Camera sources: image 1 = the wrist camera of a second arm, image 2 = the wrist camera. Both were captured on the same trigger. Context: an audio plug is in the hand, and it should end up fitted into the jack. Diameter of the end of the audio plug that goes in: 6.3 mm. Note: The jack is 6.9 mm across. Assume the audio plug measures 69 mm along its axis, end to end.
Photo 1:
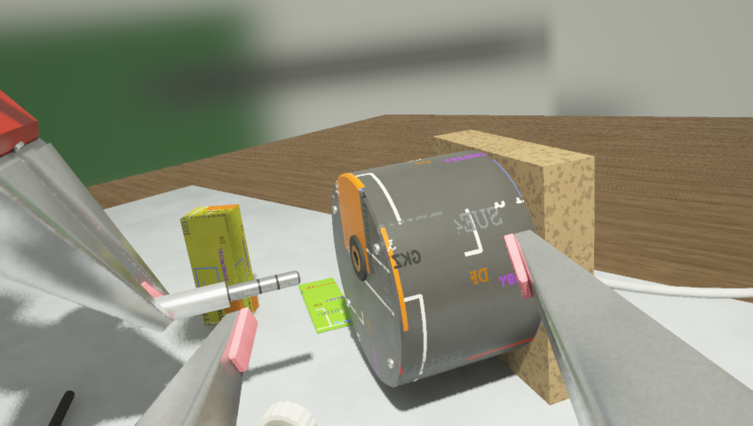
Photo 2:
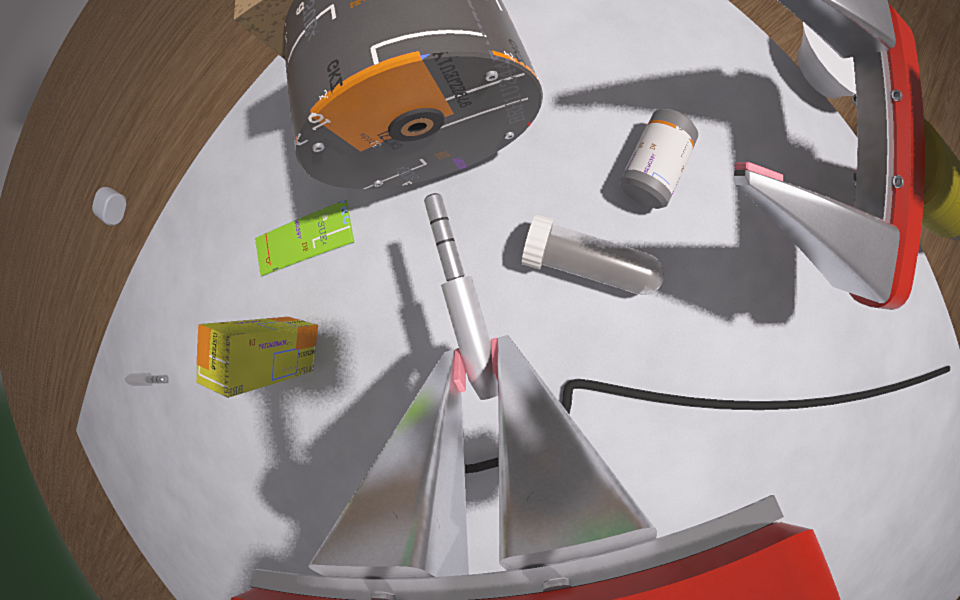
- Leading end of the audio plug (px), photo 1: [299, 276]
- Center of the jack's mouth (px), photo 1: [356, 258]
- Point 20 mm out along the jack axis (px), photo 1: [310, 269]
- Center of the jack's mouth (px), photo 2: [417, 127]
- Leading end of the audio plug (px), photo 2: [432, 195]
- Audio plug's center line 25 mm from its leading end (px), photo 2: [452, 266]
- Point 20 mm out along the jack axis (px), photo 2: [431, 177]
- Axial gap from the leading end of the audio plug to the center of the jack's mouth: 25.1 mm
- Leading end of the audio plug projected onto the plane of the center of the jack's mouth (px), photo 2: [414, 132]
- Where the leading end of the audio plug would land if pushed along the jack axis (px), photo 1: [355, 263]
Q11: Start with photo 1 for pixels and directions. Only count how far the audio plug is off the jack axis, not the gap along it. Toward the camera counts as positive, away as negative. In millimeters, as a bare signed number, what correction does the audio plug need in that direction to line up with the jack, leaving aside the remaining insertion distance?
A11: 3.1
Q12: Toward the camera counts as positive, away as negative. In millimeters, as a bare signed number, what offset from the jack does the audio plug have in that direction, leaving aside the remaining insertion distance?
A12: -3.1
